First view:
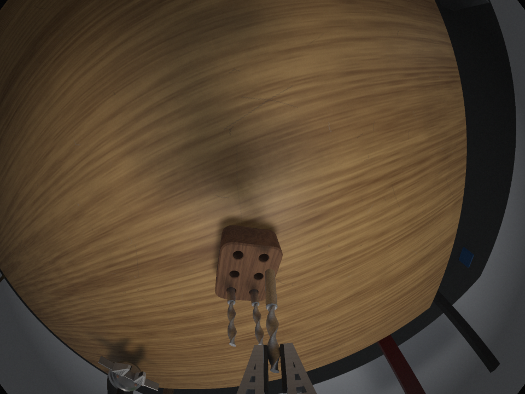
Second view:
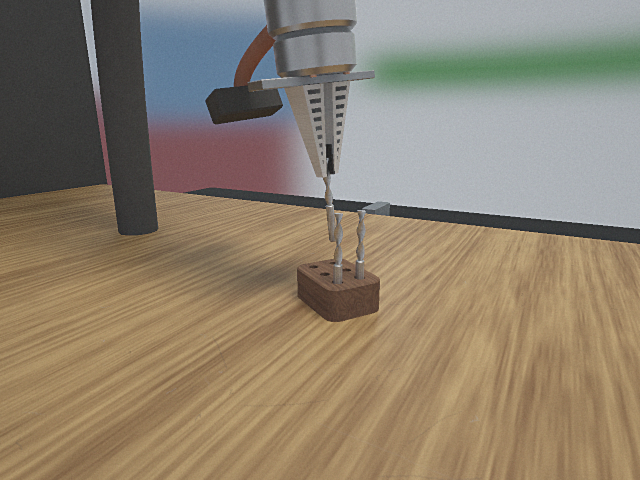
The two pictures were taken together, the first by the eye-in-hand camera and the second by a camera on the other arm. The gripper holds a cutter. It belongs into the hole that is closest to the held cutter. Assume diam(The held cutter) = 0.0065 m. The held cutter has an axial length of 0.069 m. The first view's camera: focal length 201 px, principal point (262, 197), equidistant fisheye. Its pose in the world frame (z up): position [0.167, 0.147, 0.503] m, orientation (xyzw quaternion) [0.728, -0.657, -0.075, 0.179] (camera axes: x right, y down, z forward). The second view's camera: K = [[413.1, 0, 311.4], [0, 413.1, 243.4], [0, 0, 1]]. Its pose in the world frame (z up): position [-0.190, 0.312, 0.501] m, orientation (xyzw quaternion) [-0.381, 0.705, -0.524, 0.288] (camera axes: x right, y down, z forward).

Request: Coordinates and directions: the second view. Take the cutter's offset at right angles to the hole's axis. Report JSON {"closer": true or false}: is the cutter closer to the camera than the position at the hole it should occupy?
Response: {"closer": false}
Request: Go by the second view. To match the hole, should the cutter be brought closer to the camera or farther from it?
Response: Closer
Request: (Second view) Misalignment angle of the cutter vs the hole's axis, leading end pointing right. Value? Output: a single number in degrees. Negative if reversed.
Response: +6
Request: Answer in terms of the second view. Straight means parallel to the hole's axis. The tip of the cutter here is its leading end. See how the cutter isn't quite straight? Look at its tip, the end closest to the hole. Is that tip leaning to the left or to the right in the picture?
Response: Right
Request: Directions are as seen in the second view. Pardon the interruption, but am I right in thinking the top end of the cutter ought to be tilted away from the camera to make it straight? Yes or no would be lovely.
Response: Yes
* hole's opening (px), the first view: (263, 258)
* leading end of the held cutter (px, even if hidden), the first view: (269, 271)
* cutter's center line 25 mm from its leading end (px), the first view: (271, 300)
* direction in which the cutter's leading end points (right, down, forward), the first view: [0.00, -0.34, 0.94]
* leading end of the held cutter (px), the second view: (333, 240)
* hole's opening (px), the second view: (333, 262)
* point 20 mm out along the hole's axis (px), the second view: (333, 239)
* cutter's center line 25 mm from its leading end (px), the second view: (330, 212)
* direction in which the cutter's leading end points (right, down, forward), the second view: [0.11, 0.93, 0.34]
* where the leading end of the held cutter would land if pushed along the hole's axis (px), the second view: (333, 261)
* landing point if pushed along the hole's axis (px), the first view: (266, 255)
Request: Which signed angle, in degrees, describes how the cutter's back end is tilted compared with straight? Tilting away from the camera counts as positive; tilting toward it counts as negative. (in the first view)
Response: -3°
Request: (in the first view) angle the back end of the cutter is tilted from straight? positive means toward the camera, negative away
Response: +3°
